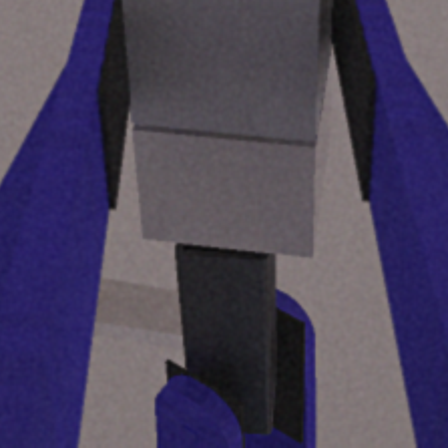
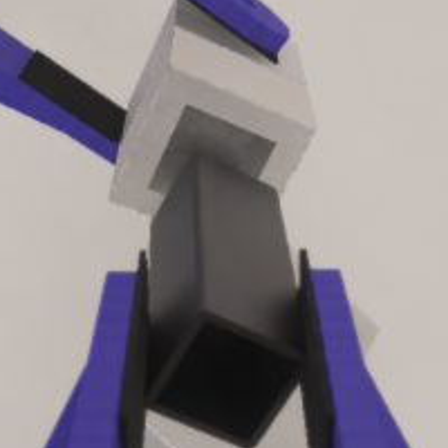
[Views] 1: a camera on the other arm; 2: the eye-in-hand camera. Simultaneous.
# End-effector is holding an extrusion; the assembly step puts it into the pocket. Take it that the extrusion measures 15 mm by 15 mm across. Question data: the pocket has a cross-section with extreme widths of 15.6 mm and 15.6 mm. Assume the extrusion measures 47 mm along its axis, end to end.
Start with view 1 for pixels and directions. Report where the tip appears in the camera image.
(226, 221)
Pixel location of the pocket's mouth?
(241, 190)
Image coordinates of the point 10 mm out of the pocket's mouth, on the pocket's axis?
(243, 236)
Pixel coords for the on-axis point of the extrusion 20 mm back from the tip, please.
(230, 302)
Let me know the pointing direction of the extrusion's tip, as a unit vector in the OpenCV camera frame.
[-0.01, -0.84, -0.54]
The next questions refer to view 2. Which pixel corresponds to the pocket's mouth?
(211, 165)
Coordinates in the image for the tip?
(213, 209)
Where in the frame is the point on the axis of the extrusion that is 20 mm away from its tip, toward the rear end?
(218, 272)
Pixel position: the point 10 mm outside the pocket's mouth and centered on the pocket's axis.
(211, 191)
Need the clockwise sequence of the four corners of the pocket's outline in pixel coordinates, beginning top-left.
(186, 103), (277, 143), (235, 224), (146, 188)
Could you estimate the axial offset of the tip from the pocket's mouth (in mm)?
9
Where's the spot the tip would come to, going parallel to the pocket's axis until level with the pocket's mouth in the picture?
(213, 186)
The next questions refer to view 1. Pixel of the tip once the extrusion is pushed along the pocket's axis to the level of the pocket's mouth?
(224, 180)
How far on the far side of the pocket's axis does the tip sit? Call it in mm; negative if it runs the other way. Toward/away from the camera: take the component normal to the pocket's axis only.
2
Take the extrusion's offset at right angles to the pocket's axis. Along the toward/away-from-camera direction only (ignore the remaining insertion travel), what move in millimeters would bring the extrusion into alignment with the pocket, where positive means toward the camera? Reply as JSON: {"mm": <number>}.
{"mm": 2}
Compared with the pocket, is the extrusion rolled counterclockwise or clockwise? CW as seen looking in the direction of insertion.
clockwise
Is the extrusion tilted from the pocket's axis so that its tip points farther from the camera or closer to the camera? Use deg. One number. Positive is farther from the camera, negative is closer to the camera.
-2
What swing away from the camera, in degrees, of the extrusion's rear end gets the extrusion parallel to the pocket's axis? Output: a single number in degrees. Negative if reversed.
-2
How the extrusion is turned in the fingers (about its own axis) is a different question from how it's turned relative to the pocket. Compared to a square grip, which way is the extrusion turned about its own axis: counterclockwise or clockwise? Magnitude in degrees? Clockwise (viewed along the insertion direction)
29° clockwise
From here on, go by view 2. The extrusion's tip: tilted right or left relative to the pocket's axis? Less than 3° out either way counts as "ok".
ok
